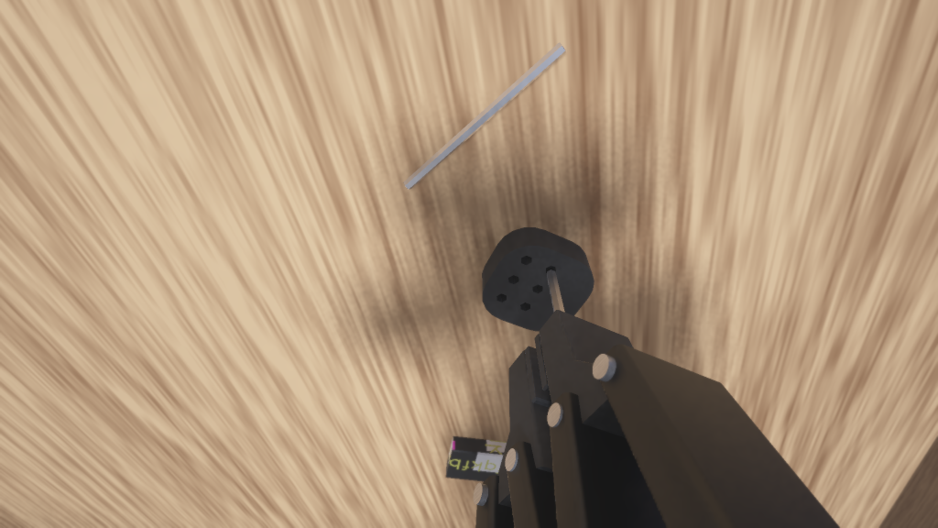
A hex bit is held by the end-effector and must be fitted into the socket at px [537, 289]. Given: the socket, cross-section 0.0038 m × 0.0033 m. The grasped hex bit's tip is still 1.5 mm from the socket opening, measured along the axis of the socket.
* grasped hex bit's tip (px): (550, 273)
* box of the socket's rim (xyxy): [532, 284, 542, 293]
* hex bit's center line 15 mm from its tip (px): (557, 303)
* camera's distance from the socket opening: 15.8 cm
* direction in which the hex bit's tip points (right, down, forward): [0.01, -0.58, 0.82]
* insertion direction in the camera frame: [0.01, -0.58, 0.82]
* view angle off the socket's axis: 39°
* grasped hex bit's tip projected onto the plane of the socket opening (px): (550, 270)
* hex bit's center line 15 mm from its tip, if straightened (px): (557, 303)
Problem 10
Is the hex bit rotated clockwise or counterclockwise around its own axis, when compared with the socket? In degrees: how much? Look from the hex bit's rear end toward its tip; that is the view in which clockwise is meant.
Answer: Can't tell exactly from this view: somewhere between 29° clockwise and 3° counterclockwise. I'd look again from closer, or from another side.
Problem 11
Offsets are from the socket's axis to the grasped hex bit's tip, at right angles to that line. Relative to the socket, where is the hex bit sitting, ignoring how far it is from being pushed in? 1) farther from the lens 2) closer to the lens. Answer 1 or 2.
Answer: 2
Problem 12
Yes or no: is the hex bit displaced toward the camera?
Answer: Yes
